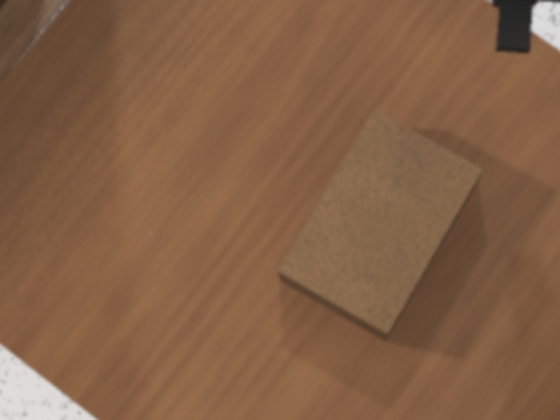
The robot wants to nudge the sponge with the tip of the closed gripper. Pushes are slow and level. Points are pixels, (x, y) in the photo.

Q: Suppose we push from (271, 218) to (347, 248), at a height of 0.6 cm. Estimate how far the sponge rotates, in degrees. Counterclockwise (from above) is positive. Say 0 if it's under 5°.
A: 25
